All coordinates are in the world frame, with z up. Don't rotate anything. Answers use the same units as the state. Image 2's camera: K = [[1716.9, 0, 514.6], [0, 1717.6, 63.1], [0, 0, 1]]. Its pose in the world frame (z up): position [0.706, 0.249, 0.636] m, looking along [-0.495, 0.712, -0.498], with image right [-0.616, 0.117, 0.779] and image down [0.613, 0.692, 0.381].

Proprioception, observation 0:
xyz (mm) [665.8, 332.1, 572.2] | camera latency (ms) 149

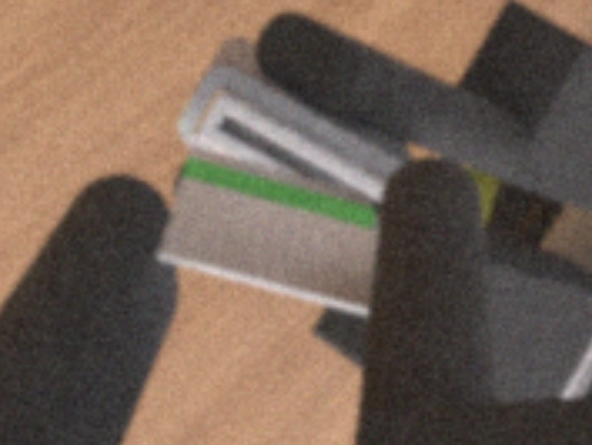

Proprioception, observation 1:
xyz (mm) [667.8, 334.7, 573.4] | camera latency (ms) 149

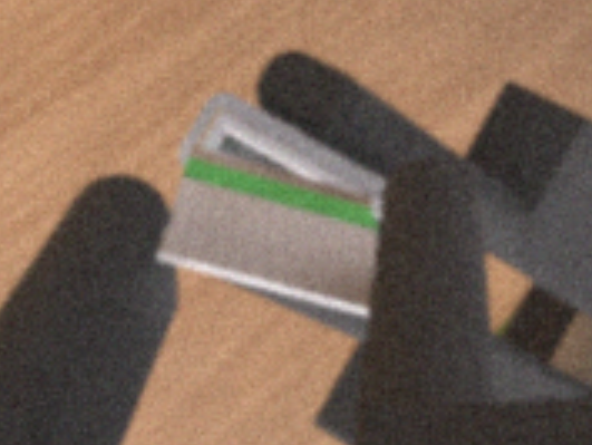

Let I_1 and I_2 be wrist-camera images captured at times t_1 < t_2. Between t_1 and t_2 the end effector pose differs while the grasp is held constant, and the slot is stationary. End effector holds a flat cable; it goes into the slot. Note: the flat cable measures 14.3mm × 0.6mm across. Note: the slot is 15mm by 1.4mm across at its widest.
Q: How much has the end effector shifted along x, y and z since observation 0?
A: [2.0, 2.6, 1.2]
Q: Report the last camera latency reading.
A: 149 ms
